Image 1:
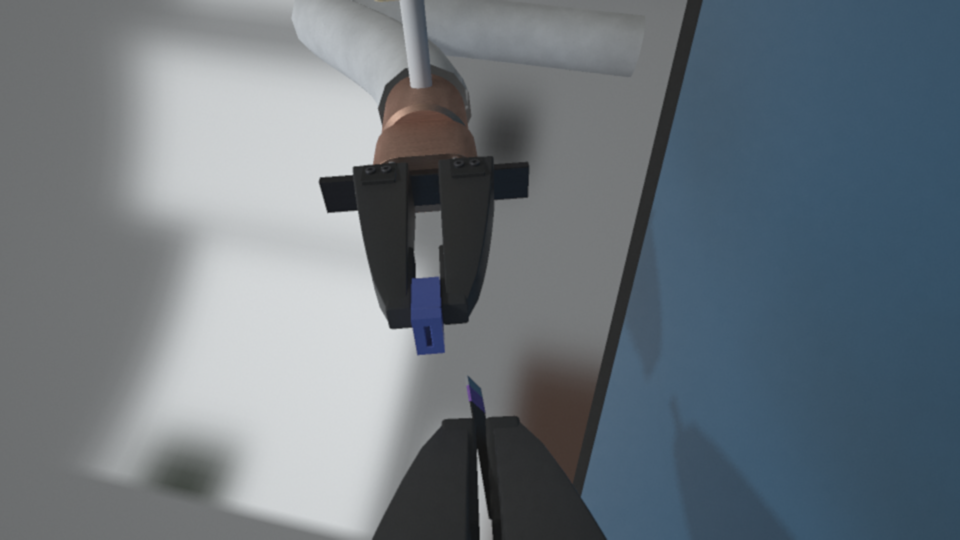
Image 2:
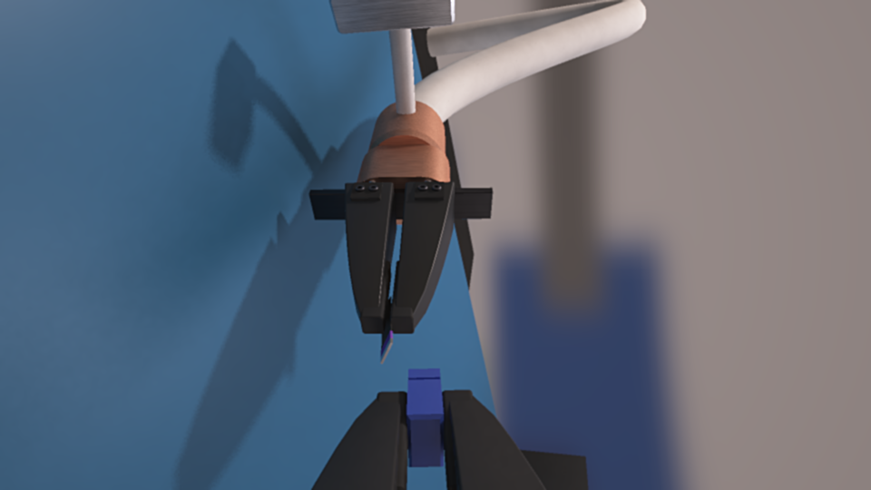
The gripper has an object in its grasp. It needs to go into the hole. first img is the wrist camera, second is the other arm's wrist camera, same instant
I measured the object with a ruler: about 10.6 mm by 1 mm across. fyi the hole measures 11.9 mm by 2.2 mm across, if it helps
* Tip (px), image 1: [473, 382]
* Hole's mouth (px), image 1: [428, 337]
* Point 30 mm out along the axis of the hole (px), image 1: [429, 404]
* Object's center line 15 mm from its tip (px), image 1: [479, 421]
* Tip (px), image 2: [386, 353]
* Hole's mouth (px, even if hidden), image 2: [424, 393]
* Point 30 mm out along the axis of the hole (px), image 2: [423, 346]
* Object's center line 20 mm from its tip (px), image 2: [386, 329]
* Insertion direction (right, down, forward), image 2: [0.01, 0.32, -0.95]
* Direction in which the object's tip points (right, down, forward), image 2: [0.08, 0.28, -0.96]
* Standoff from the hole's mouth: 23.4 mm
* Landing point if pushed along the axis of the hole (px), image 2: [382, 390]
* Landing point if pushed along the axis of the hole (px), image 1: [468, 331]
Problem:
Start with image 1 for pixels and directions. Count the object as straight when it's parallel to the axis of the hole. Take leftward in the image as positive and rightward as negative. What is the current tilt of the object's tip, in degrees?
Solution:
4.0°
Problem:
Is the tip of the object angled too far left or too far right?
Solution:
Too far left
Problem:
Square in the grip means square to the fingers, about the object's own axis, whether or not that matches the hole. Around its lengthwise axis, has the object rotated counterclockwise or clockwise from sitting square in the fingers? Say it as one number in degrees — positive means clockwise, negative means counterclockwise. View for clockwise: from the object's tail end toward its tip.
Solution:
-26.0
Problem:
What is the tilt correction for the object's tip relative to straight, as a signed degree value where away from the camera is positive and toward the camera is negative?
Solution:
+2.0°
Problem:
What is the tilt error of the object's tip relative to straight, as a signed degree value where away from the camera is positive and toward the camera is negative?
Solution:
-2.0°
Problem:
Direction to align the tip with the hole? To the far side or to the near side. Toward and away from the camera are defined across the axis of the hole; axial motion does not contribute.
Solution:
Far side
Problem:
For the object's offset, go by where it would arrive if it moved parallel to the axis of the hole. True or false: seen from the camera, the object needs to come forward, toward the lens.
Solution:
False
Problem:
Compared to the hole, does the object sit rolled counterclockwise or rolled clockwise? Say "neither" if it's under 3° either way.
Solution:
Counterclockwise
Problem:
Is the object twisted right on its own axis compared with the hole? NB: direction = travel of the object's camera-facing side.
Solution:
No
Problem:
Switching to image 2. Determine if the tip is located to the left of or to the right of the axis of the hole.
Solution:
Left
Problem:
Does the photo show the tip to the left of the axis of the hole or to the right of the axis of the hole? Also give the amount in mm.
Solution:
Left, 15.5 mm
